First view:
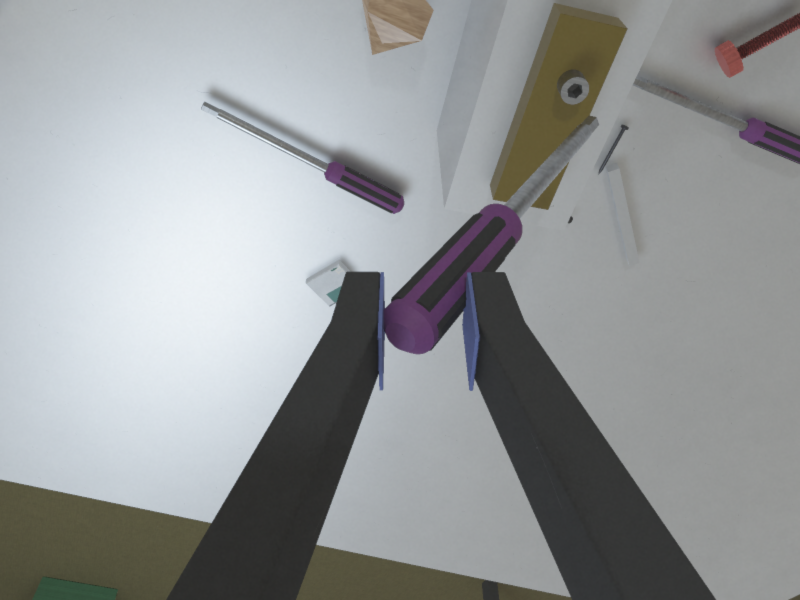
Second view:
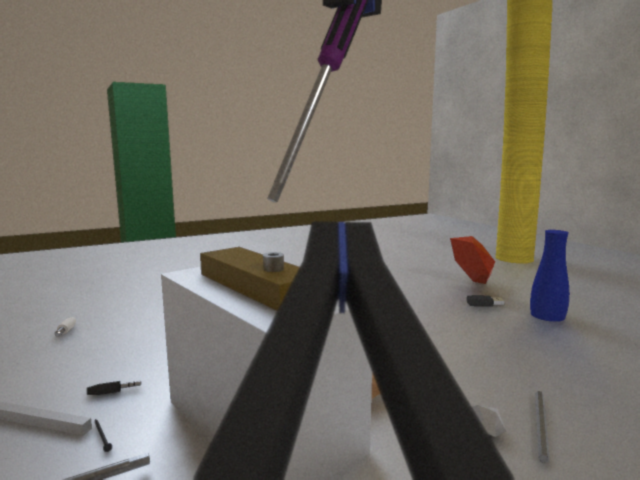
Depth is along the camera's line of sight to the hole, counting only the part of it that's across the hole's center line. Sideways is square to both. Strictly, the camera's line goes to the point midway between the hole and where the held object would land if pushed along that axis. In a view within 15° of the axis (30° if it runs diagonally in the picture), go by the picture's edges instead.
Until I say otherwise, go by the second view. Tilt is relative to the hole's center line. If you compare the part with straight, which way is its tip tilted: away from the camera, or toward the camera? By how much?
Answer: Toward the camera, 21 degrees
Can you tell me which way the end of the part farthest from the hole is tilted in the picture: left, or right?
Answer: Right
